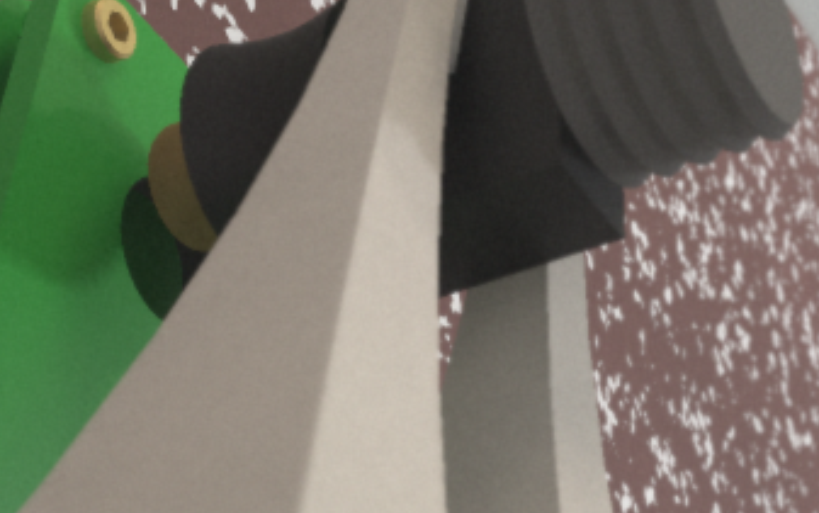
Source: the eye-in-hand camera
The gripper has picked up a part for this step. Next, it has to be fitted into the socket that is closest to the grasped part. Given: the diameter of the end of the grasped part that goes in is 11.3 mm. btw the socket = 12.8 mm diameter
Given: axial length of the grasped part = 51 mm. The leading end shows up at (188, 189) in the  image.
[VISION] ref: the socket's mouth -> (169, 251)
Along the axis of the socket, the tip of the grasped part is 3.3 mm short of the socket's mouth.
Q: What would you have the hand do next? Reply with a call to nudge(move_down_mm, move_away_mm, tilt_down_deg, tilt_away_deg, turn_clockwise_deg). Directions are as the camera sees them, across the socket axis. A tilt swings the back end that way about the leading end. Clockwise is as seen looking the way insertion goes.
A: nudge(4.5, -0.2, 2, 2, 0)
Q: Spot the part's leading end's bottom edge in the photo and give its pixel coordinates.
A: (208, 249)
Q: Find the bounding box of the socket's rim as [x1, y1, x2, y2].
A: [122, 177, 212, 325]
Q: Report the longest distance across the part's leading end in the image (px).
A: 127
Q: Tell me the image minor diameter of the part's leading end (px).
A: 70
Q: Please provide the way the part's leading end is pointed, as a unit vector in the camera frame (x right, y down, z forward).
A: [-0.91, 0.32, 0.26]
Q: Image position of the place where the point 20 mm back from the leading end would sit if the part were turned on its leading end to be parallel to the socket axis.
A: (400, 124)
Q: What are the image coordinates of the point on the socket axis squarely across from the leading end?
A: (202, 241)
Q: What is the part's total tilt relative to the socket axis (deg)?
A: 3
